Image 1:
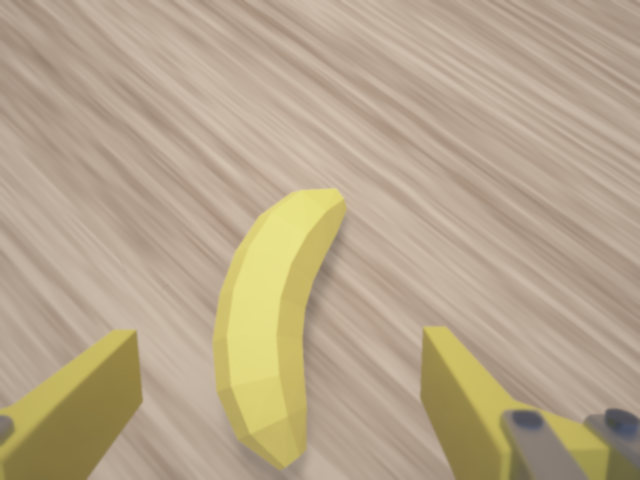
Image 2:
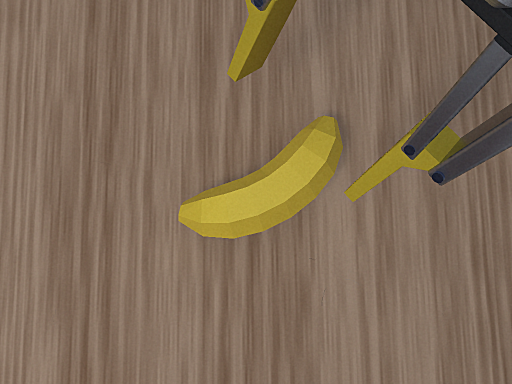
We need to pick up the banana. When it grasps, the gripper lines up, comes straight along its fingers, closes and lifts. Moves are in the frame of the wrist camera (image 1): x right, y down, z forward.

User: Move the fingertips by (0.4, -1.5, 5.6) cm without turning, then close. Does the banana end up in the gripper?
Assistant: Yes

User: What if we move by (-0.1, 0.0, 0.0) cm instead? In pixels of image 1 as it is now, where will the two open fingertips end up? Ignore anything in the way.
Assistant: (137, 366) and (418, 363)

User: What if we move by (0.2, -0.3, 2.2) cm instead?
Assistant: (175, 336) and (412, 334)

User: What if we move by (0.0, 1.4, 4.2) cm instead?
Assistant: (188, 371) and (394, 369)

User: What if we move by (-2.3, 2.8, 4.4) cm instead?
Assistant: (128, 407) and (331, 405)

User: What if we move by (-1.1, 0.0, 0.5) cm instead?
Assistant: (107, 361) and (378, 359)
